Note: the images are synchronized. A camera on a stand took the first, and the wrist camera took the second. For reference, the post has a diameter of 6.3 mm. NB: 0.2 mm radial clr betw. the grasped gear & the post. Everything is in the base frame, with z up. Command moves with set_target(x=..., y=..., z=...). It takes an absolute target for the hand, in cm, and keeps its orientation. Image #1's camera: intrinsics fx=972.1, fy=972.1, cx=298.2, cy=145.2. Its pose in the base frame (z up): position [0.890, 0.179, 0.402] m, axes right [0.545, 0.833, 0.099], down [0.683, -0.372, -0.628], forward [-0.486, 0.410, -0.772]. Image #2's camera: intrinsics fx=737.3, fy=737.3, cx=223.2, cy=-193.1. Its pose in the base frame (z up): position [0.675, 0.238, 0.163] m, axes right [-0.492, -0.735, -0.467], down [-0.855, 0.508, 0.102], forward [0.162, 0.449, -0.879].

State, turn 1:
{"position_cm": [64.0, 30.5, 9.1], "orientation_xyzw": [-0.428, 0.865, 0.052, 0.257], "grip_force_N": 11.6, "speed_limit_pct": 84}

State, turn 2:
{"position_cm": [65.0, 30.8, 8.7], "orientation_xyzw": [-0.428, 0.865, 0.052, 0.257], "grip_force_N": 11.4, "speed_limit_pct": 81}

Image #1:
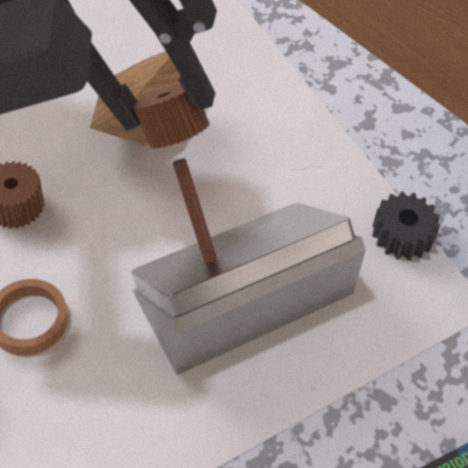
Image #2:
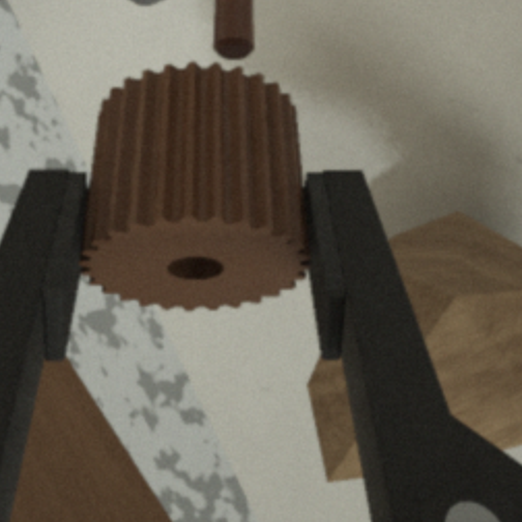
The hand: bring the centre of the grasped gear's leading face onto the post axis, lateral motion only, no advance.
set_target(x=64.7, y=30.6, z=8.4)
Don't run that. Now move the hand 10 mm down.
set_target(x=65.0, y=30.8, z=7.7)
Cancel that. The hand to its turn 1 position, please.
set_target(x=64.0, y=30.5, z=9.1)
